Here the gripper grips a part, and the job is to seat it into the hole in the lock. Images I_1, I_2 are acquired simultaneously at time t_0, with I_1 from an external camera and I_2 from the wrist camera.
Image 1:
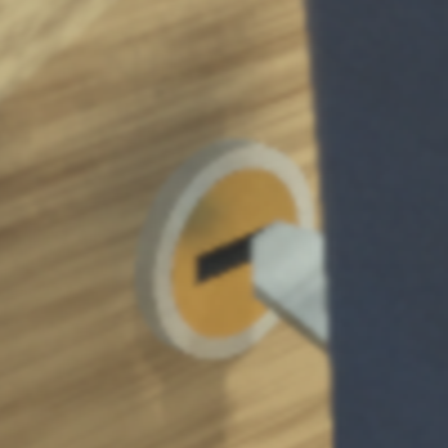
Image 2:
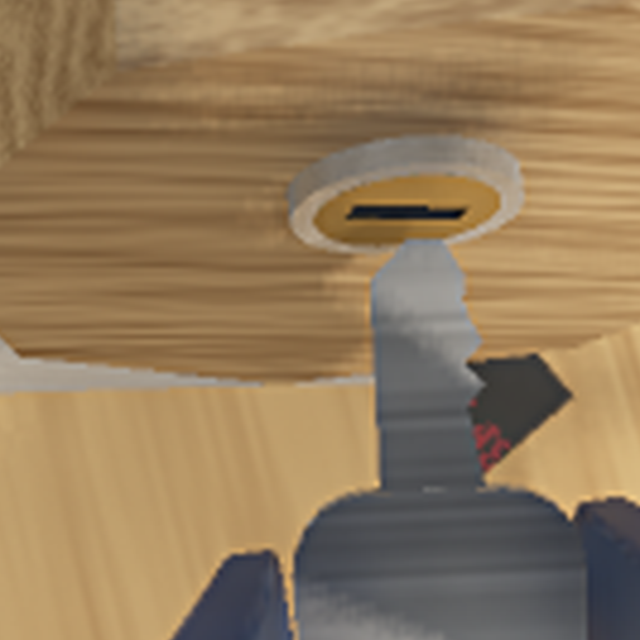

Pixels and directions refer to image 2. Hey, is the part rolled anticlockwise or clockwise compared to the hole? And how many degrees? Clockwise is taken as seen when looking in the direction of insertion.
20 deg anticlockwise
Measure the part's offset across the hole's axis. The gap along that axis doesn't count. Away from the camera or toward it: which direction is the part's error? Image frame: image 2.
Toward the camera.
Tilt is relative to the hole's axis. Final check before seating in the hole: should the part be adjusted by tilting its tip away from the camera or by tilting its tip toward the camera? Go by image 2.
It should be adjusted by tilting its tip 20° away from the camera.
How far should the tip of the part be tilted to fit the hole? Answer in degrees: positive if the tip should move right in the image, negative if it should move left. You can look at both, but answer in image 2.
-5°
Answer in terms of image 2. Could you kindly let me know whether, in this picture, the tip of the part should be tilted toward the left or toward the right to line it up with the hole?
The tip should be tilted toward the left.
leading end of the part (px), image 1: (264, 237)
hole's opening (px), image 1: (236, 253)
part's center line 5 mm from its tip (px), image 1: (308, 272)
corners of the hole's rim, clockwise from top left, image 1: (194, 255), (276, 221), (276, 251), (195, 286)
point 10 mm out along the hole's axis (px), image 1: (325, 289)
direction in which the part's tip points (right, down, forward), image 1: [-0.71, -0.56, 0.44]
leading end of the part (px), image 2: (424, 238)
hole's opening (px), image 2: (407, 212)
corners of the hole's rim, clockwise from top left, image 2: (355, 204), (469, 207), (457, 220), (344, 217)
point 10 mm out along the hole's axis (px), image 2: (422, 334)
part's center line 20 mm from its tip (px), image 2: (435, 501)
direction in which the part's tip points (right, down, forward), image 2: [-0.05, -0.98, -0.20]
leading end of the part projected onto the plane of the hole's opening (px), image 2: (419, 200)
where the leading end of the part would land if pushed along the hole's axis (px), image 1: (236, 226)
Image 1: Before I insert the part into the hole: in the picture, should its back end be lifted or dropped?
Lifted
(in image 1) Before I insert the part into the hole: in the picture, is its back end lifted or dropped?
Dropped
